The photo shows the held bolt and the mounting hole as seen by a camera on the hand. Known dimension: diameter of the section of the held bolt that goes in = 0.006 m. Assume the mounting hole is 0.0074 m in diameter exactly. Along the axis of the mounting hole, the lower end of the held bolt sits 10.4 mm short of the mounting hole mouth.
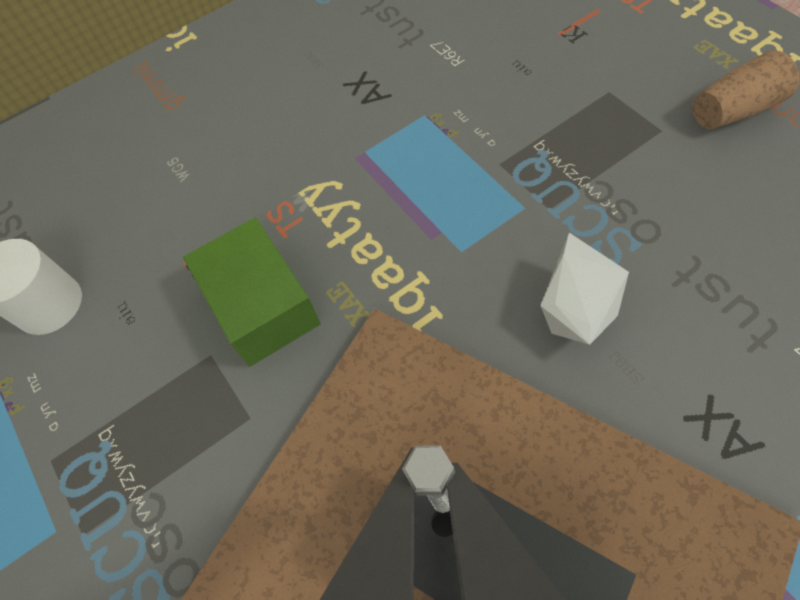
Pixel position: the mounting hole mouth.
[444, 522]
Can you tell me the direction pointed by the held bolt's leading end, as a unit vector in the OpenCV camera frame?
[0.14, 0.46, 0.88]
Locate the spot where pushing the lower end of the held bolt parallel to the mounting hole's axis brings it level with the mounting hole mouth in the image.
[443, 507]
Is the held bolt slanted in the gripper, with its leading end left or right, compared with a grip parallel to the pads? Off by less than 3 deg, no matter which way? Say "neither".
Right
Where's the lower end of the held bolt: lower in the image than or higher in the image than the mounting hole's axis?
Higher
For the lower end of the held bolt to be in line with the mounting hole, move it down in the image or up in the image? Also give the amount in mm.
4.2 mm down
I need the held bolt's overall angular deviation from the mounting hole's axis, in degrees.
3
